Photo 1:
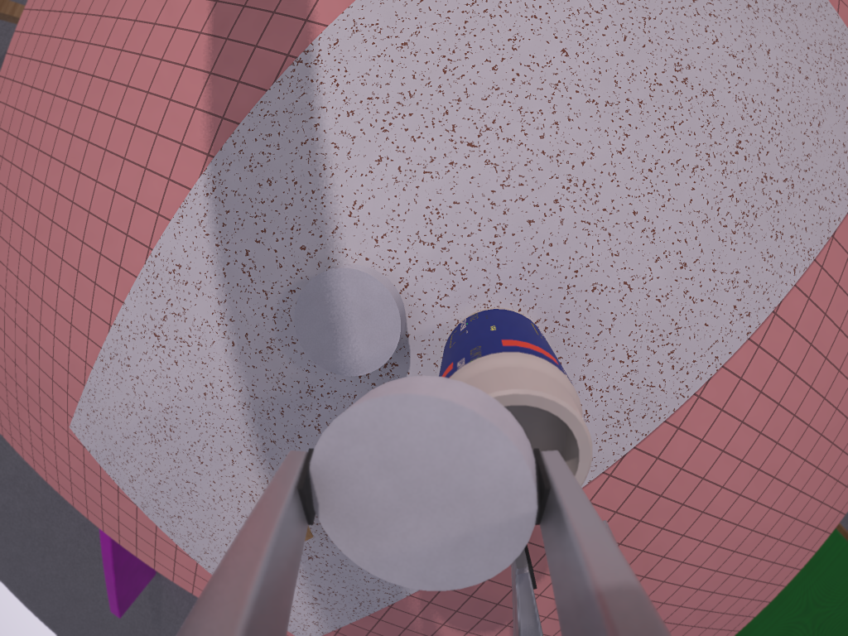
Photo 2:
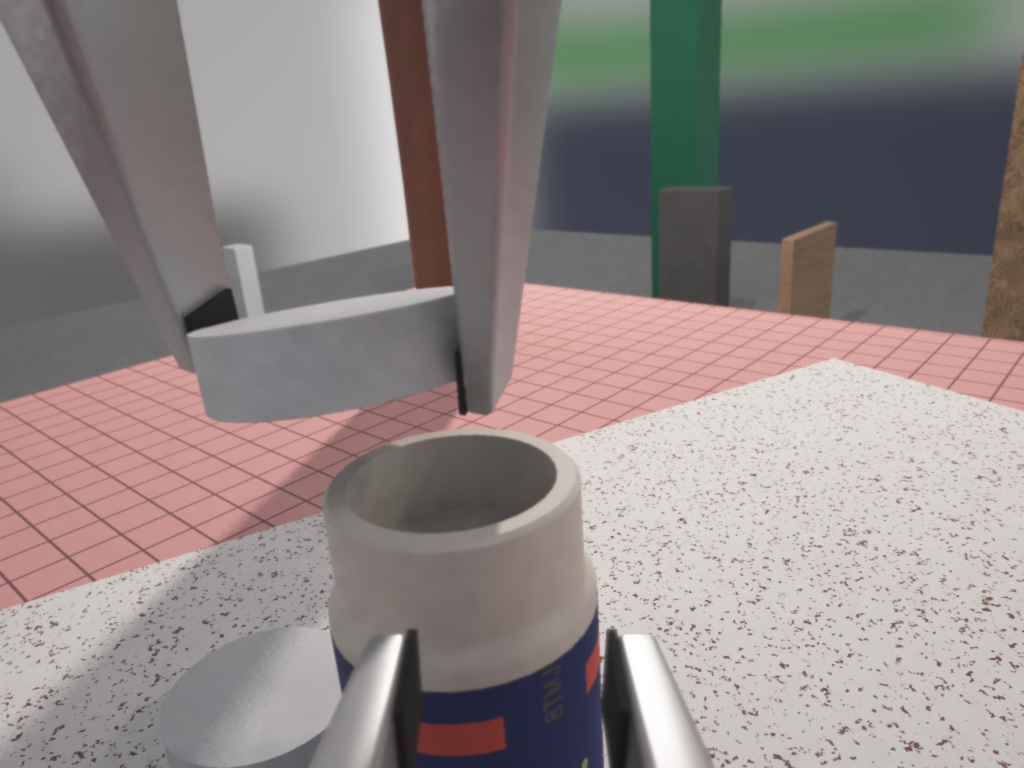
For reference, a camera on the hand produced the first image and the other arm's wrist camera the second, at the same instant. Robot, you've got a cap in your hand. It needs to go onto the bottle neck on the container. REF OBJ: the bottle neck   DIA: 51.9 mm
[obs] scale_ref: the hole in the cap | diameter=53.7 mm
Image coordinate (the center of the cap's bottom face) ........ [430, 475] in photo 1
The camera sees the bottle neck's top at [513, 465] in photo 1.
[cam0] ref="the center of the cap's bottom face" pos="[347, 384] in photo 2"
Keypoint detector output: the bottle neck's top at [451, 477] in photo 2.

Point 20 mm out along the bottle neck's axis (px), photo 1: [519, 504]
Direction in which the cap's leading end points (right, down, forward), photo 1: [0.22, -0.12, 0.97]
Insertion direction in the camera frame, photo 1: [0.10, -0.23, 0.97]
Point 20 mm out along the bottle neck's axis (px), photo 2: [441, 384]
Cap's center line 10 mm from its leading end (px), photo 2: [337, 338]
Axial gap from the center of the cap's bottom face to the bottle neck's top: 16.7 mm
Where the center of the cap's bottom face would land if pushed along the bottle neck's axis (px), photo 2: [358, 455]
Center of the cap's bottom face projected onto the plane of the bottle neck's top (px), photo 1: [435, 444]

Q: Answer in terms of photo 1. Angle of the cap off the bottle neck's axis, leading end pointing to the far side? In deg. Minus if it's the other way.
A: 6.9

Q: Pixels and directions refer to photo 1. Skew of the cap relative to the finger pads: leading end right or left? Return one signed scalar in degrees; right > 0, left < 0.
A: 12.7

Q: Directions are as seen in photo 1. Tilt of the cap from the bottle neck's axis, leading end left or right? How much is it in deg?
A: 6.4 degrees right

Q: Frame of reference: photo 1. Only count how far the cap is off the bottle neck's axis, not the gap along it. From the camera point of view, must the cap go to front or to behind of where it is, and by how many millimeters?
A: To behind, 8.3 mm

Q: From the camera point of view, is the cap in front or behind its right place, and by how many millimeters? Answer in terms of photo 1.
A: In front, 8.3 mm

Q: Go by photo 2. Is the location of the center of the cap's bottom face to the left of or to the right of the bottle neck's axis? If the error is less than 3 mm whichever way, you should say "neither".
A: Left

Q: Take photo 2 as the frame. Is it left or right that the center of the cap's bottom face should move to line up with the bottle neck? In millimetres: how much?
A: 18.7 mm right
